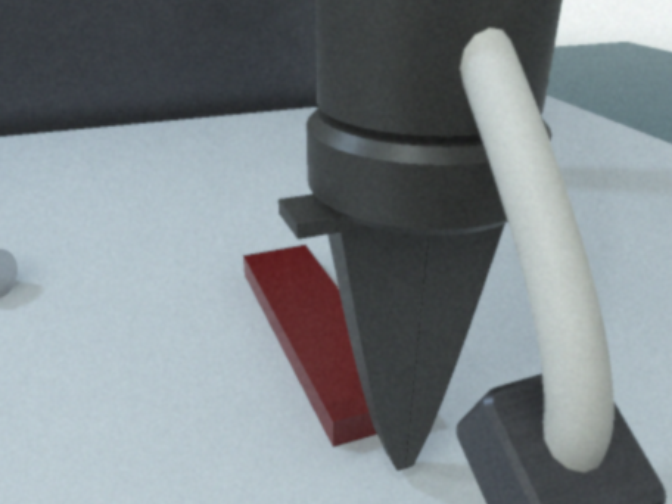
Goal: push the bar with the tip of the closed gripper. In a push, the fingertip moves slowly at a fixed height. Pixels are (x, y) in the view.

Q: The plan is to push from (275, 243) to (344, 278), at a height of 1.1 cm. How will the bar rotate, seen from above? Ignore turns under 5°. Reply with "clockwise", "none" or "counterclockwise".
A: clockwise
